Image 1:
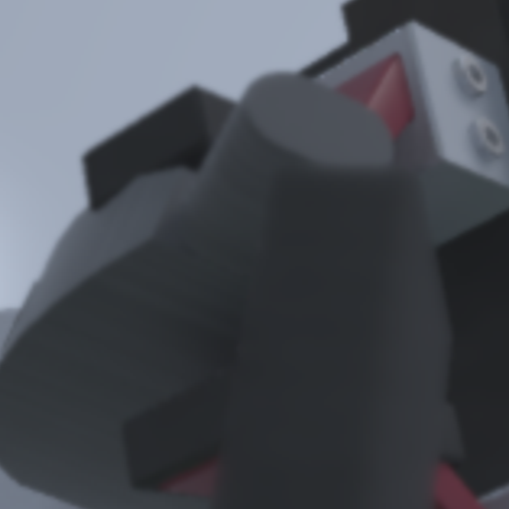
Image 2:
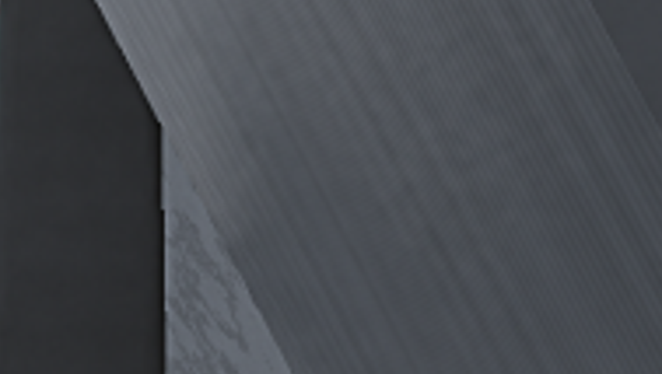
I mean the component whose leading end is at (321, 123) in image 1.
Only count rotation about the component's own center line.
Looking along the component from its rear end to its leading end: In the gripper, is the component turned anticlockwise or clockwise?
anticlockwise

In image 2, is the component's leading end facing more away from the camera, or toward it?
away

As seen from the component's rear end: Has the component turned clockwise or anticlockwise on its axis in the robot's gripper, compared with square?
anticlockwise
